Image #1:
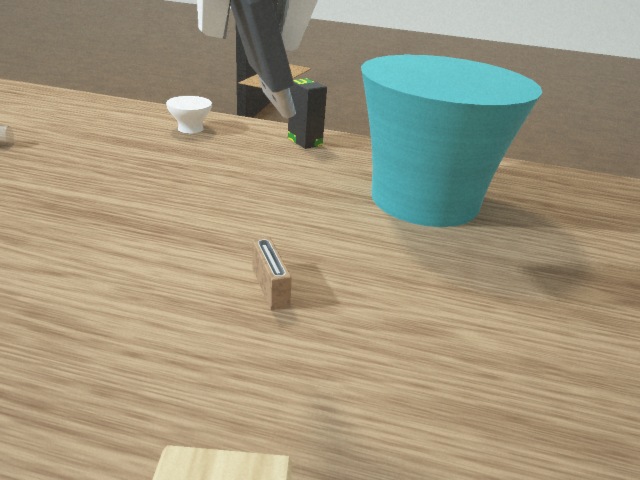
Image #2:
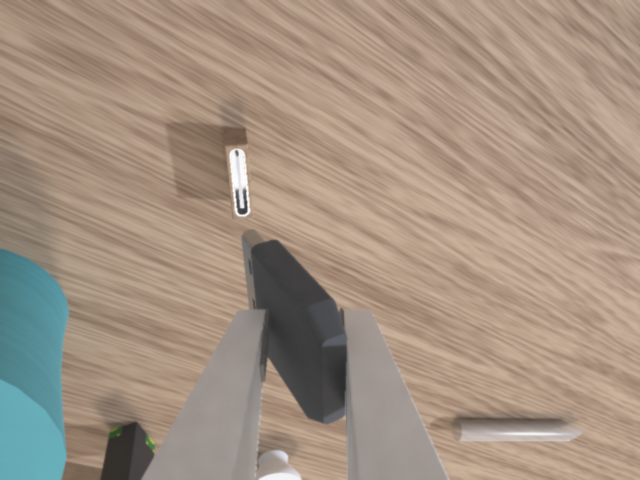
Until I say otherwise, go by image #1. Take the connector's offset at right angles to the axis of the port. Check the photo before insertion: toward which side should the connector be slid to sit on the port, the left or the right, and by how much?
The left, 1.4 mm

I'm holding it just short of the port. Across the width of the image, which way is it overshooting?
To the right.

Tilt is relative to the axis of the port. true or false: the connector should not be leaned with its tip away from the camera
true

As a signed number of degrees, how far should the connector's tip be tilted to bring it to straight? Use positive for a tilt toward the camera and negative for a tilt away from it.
+9°

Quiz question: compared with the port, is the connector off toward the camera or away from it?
Toward it

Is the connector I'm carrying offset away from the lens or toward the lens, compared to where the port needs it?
It's offset toward the lens.

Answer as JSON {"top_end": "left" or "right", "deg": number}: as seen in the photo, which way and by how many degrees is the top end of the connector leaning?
{"top_end": "left", "deg": 17}

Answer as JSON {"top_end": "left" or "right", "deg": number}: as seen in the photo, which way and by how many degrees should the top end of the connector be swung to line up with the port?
{"top_end": "right", "deg": 17}

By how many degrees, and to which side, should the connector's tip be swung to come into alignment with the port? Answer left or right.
17 degrees, left
